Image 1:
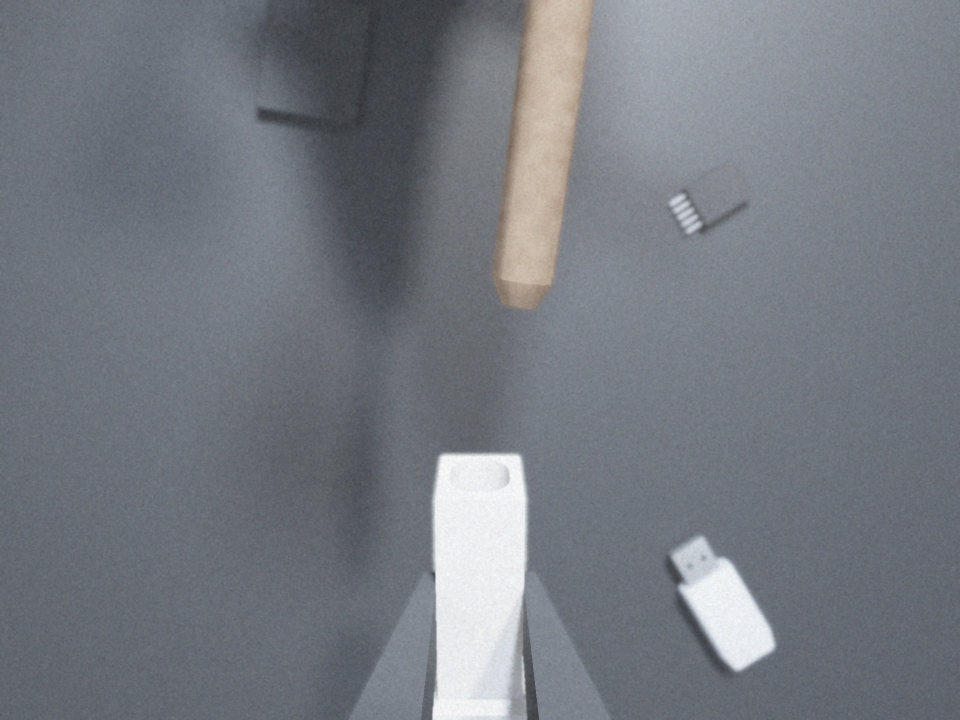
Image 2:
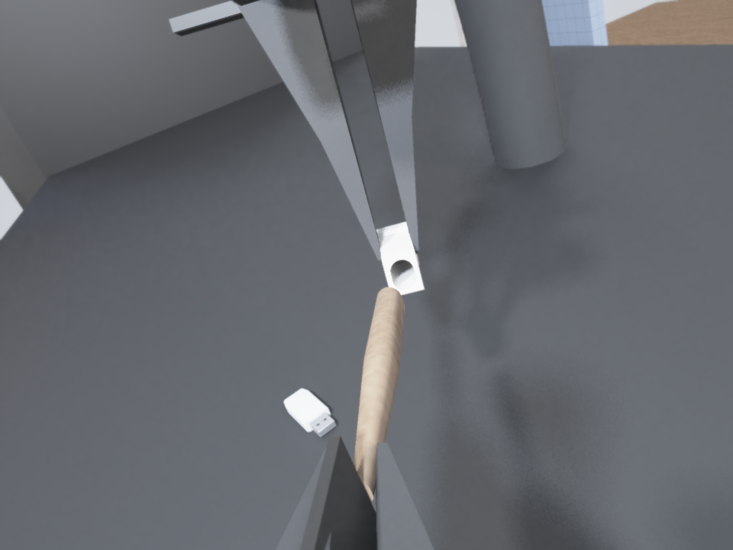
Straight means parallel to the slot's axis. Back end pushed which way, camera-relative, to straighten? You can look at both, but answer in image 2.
Toward the camera.

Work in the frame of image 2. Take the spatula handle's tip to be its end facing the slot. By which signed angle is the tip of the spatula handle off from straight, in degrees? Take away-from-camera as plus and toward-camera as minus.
-2°

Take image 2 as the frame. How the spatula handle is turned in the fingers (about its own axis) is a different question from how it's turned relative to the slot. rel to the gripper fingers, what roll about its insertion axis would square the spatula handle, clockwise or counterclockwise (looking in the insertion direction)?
clockwise

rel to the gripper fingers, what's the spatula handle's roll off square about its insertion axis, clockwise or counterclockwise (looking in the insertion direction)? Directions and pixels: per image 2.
counterclockwise

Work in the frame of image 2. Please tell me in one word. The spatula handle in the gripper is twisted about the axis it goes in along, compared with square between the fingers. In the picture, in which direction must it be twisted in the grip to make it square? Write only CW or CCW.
CW

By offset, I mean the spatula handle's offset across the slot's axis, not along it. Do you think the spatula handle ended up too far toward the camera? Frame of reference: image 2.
Yes

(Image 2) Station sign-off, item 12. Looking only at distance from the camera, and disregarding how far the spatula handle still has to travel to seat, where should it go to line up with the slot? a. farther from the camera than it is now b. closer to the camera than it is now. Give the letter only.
a

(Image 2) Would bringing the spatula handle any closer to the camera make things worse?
Yes

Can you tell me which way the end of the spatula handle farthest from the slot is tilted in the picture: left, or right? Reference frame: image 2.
Left

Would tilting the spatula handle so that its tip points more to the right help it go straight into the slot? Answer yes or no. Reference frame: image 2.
no

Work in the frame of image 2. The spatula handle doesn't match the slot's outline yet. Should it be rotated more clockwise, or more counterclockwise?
It should be rotated more clockwise.

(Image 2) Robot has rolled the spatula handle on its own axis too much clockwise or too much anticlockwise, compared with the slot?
anticlockwise

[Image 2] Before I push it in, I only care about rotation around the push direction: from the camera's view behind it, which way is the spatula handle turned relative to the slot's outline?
Counterclockwise

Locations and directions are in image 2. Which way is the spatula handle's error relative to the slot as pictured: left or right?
Left
